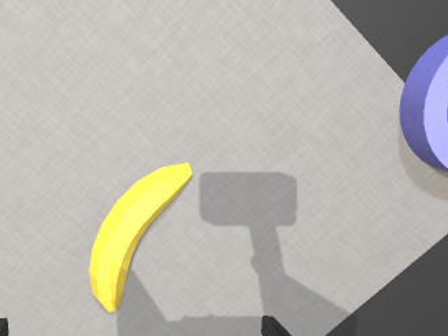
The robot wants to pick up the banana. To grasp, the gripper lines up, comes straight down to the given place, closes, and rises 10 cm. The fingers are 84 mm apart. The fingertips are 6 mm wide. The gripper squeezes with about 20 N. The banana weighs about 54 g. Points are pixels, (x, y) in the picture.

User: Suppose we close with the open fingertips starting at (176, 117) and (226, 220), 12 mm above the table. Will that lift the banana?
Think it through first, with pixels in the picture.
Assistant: Way in: clear.
Between the pads: nothing. They close 9 mm to the side of it.
Answer: No.
